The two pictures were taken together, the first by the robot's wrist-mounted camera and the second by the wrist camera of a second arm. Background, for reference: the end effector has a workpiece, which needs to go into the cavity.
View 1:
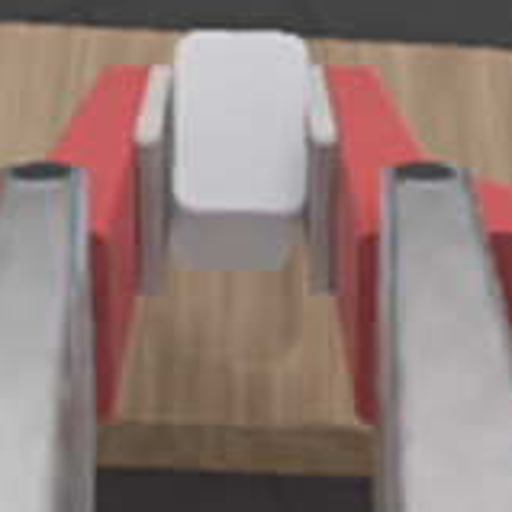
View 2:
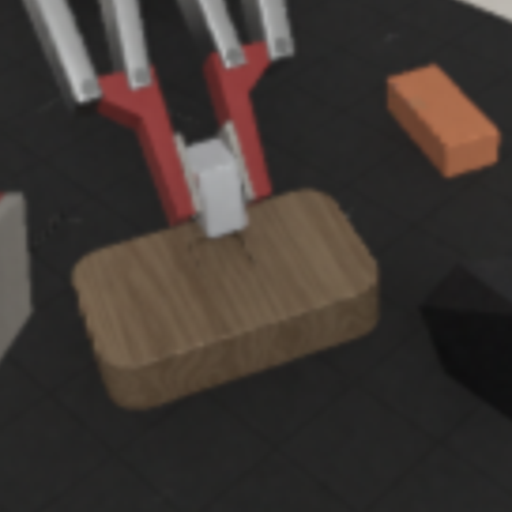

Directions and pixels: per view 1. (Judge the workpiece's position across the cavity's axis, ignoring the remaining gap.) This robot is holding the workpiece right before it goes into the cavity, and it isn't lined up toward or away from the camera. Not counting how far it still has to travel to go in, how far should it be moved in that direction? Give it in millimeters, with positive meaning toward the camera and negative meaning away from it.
+2.9 mm

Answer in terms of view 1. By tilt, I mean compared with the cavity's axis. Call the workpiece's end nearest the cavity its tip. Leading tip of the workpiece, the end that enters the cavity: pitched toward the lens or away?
Away

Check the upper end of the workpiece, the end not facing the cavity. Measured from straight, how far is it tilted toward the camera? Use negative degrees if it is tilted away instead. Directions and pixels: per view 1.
10°

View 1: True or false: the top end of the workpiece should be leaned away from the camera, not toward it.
True
